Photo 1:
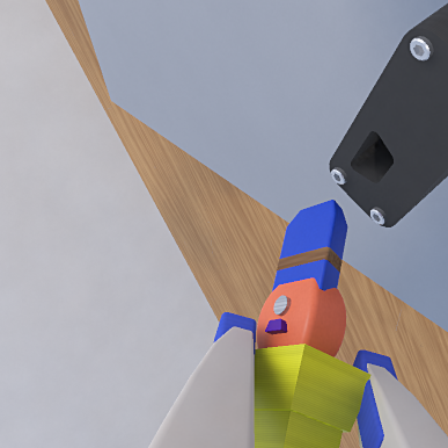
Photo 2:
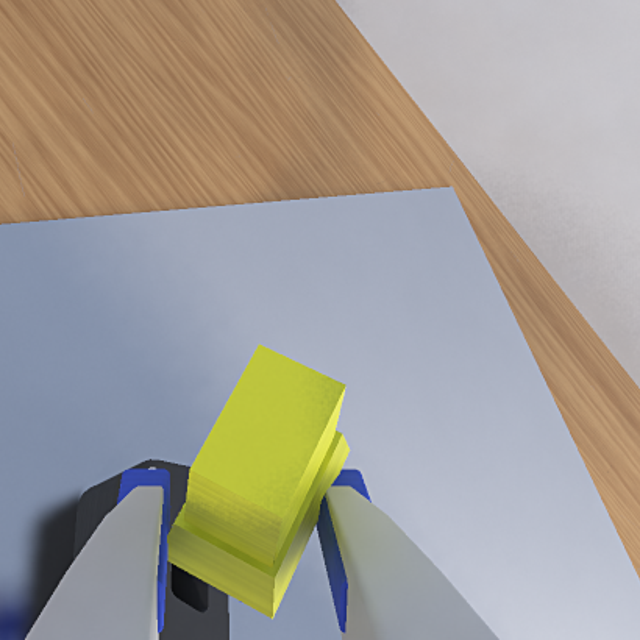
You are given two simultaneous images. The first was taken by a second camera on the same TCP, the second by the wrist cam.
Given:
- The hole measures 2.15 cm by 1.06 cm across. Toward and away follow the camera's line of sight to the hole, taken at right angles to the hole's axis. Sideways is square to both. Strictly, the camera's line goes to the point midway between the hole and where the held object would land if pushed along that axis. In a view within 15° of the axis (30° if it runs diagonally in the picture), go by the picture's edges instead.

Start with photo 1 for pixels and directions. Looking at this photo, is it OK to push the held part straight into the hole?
Not yet. Tilt the held part's tail end 34.0° up in the image and 4.3° farther from the camera, pivoting on its leading end. Twist it 28.1° counterclockwise, as seen from its tail end. Move the held part 1.8 mm up in the image and 3.6 mm farther from the camera. Then push it straight in.

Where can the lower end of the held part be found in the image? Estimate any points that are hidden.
(323, 209)

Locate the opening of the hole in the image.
(372, 160)

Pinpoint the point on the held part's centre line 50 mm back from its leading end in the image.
(286, 399)

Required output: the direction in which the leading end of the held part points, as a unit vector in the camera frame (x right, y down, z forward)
[0.21, -0.85, 0.49]

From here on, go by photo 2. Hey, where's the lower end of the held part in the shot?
(246, 557)

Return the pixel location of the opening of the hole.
(190, 563)

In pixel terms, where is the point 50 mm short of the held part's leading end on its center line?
(259, 486)

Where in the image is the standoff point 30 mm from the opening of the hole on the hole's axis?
(267, 539)

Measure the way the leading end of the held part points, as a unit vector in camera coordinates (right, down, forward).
[0.00, 0.54, 0.84]

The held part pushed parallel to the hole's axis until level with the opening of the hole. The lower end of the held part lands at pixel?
(182, 576)

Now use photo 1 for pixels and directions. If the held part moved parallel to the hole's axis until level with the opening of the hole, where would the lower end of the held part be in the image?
(382, 160)

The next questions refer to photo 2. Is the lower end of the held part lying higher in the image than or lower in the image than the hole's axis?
lower

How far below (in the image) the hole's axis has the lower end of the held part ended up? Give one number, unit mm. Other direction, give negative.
2.4
